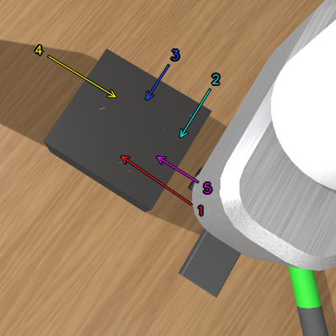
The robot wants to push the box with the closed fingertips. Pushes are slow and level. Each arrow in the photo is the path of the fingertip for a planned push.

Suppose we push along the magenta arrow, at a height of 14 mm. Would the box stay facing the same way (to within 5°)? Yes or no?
Yes
